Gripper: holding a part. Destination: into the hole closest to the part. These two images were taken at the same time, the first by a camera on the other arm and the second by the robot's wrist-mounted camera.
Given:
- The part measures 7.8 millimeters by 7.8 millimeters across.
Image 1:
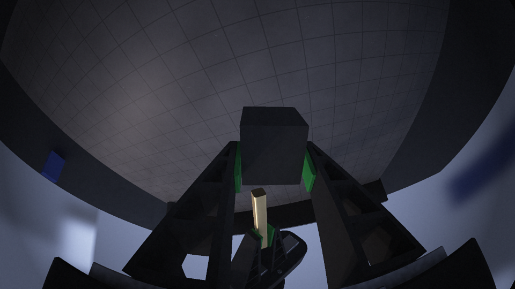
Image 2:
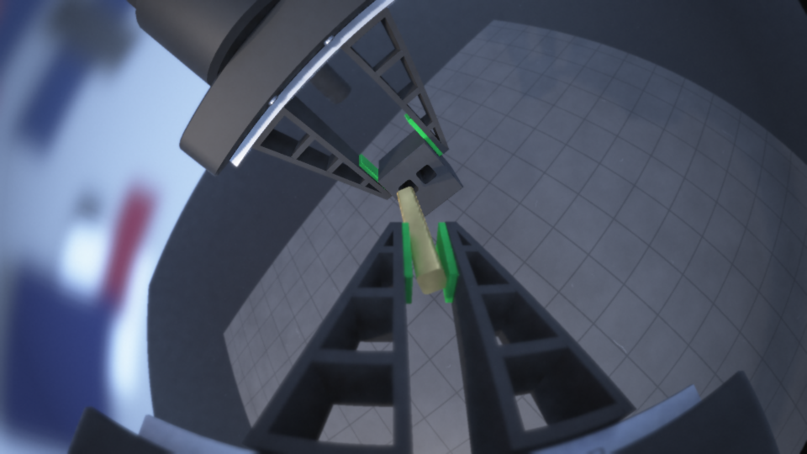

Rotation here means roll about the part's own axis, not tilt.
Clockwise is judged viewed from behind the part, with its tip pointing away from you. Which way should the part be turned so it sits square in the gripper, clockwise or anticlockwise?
Clockwise
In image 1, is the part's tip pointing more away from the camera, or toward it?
Toward
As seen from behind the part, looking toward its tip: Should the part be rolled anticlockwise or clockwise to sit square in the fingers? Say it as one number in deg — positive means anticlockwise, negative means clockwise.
-22
